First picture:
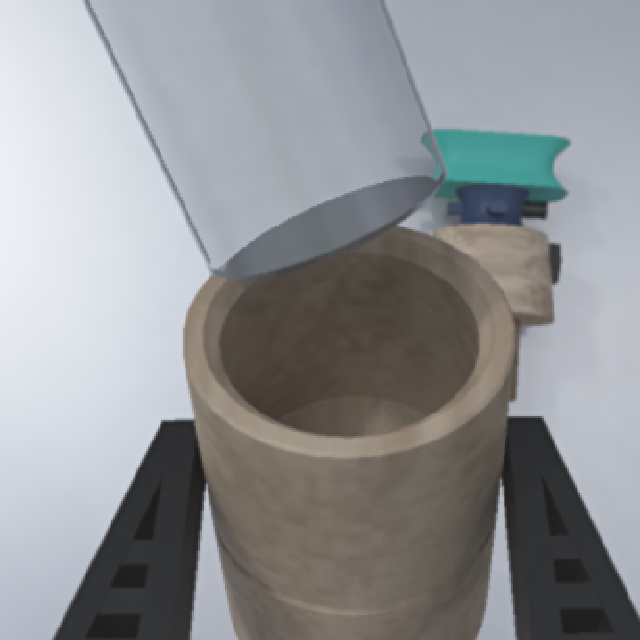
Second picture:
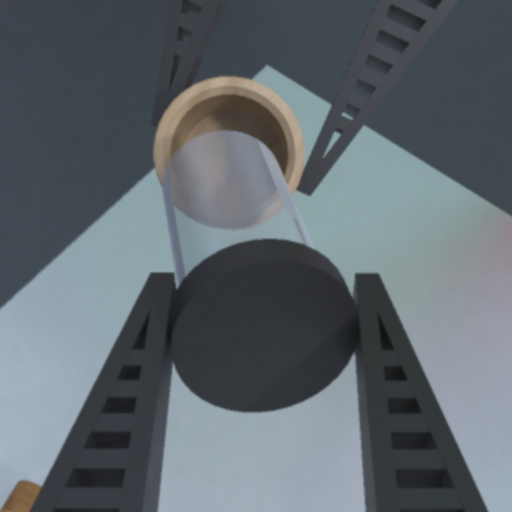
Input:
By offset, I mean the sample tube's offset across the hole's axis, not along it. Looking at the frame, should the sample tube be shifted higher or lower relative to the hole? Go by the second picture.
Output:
Higher
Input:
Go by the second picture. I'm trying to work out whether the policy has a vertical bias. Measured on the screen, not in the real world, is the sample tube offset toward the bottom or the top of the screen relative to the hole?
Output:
Bottom
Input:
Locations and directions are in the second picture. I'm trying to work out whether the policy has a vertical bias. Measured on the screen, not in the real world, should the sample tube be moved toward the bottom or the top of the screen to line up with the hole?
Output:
Top
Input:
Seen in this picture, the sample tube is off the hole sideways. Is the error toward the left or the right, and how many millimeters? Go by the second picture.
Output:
Toward the left, 1.4 mm
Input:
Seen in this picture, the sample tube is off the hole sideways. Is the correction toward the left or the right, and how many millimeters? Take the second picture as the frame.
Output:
Toward the right, 1.4 mm
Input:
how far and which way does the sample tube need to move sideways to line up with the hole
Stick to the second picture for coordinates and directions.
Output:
1.4 mm right
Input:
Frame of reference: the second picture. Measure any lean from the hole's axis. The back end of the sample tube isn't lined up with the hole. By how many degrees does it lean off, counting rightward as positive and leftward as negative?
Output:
+9.9°
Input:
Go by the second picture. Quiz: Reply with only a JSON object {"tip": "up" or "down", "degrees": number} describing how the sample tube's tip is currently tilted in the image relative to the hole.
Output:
{"tip": "up", "degrees": 30.0}
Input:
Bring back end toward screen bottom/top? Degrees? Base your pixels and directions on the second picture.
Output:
Toward screen top, 30.0°
